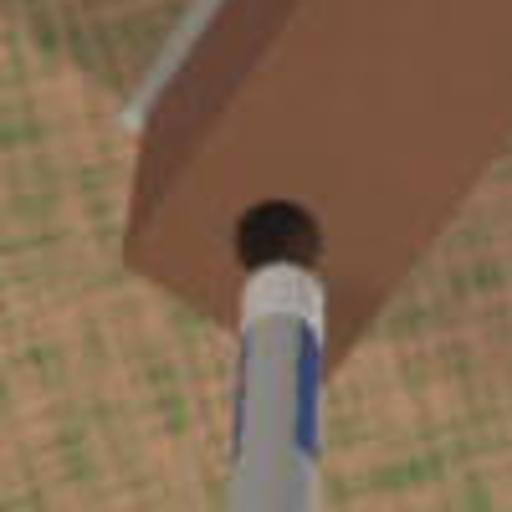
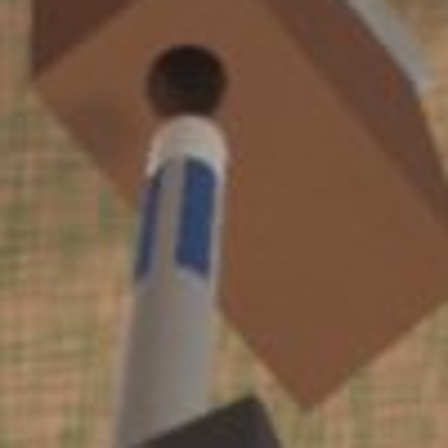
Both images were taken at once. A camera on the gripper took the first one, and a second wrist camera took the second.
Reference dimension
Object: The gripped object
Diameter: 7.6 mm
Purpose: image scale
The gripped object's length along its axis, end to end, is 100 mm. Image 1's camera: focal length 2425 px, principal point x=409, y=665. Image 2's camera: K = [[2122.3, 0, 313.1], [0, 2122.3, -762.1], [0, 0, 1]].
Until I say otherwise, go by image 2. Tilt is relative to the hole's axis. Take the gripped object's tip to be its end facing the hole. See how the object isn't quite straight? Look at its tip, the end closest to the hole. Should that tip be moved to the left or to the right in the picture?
Left

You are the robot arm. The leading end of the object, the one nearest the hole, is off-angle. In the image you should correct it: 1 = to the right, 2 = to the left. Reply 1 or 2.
2

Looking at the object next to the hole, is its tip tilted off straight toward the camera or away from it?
Its tip is tilted off away from the camera.

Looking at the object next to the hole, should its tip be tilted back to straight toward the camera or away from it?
Its tip should be tilted back toward the camera.

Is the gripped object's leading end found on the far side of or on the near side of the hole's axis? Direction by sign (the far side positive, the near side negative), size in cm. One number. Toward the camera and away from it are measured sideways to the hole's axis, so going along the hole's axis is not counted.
0.05
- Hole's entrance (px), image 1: x=277, y=242
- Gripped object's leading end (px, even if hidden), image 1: x=283, y=294
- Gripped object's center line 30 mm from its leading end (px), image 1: x=274, y=463
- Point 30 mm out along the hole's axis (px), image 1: x=275, y=362
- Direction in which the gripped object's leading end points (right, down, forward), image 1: [-0.02, -0.62, 0.79]
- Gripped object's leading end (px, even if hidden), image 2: x=189, y=148
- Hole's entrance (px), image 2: x=186, y=84
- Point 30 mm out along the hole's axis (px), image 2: x=204, y=230
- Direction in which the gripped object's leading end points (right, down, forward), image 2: [-0.01, -0.01, 1.00]
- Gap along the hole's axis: 1.31 cm
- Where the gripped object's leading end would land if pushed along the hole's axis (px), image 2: x=181, y=89
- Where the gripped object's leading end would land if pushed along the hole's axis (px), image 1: x=283, y=244

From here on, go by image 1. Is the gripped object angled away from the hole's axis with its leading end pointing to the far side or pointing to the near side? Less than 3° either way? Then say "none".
Near side

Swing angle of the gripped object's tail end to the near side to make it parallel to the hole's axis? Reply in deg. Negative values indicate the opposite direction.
7
